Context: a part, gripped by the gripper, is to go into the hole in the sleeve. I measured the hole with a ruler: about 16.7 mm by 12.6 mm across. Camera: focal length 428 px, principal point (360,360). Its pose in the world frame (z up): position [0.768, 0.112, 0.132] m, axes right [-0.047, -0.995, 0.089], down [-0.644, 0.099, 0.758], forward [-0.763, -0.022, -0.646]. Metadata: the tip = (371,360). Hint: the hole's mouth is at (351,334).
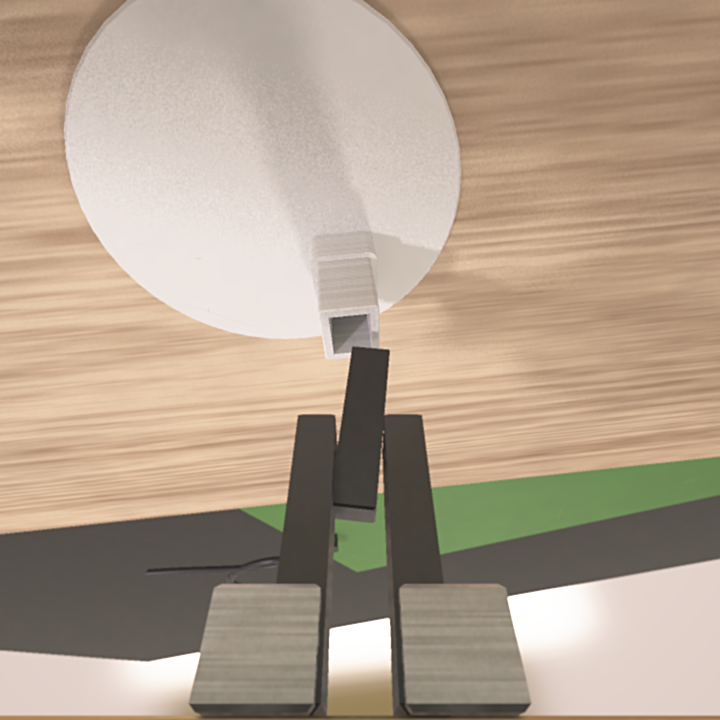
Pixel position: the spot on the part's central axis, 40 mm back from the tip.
(356,488)

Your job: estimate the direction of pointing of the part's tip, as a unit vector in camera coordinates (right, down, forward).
[0.11, -0.84, 0.53]

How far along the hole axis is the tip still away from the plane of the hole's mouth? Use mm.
7.2 mm

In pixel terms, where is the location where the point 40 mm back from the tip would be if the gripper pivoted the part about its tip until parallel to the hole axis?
(387,481)

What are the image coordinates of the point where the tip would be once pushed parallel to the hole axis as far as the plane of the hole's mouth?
(368,343)

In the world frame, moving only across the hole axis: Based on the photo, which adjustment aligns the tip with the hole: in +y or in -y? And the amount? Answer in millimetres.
+y, 5.4 mm

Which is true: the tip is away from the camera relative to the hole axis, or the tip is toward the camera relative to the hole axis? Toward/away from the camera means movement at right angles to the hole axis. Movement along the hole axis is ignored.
away

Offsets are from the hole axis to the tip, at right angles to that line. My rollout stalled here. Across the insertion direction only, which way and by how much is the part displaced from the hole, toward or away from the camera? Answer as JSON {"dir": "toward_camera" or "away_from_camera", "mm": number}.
{"dir": "away_from_camera", "mm": 4.9}

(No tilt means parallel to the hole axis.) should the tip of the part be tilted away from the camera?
yes

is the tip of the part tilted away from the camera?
no

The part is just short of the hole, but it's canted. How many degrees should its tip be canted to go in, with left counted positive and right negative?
+12°

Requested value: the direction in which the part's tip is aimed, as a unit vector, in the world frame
[0.13, -0.20, -0.97]

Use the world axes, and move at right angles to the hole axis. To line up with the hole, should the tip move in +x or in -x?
+x

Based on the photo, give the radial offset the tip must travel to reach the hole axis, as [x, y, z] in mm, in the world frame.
[4.7, 5.4, 0.0]

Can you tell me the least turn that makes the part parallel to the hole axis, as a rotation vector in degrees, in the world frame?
[12, 7, 0]

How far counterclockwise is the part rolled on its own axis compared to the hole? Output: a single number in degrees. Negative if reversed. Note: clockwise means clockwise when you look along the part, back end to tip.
-2

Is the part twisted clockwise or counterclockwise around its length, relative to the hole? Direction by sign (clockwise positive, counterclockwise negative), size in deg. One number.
2

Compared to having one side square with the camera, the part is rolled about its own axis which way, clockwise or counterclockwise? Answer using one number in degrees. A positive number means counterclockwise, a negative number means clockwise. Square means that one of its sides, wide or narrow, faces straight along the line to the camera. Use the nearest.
3
